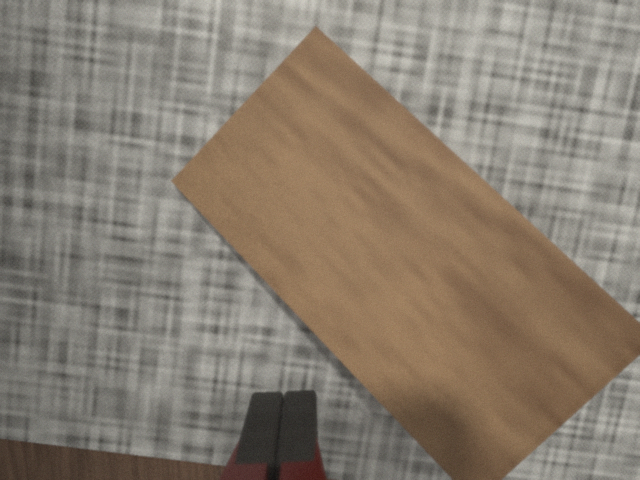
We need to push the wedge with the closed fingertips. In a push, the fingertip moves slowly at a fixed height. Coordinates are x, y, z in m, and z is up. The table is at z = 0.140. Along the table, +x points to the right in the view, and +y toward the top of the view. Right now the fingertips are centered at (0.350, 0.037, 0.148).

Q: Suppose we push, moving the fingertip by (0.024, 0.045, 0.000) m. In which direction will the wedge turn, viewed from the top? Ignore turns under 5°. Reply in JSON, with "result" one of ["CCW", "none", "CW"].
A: {"result": "CW"}
